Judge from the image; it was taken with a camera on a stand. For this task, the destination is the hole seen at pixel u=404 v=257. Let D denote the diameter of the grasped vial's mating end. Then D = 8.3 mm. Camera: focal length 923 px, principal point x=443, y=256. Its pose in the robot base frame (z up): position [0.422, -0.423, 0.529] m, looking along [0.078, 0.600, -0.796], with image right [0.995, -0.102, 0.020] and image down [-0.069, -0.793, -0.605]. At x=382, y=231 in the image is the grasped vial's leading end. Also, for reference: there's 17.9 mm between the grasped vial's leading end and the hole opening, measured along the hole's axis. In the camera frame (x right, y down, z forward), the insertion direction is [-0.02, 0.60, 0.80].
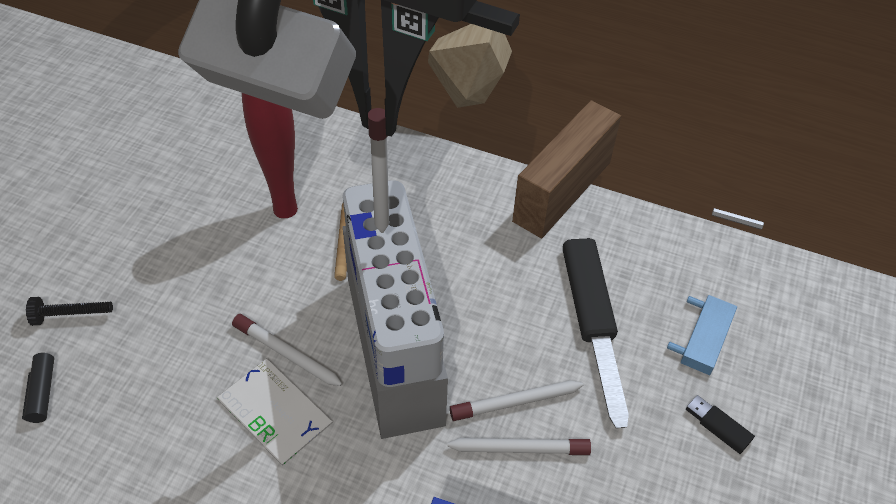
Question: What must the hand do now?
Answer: Swing the grasped vial's back end 2° to the near side, pivoting on its leading end. Shift the grasped vial 12.4 mm right and 5.2 mm to the near side. Then guide it straight in.
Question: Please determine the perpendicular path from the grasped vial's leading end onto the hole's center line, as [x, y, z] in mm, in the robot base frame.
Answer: [12.2, -5.7, 0.0]
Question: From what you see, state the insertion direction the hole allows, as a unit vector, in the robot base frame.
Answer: [0.00, 0.00, -1.00]
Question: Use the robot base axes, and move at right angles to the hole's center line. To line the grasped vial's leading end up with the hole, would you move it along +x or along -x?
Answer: +x
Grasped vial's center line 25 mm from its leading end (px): x=381, y=201
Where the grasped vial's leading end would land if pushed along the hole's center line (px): x=383, y=250
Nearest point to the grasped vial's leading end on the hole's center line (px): x=404, y=238
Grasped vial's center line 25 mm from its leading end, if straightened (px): x=380, y=203
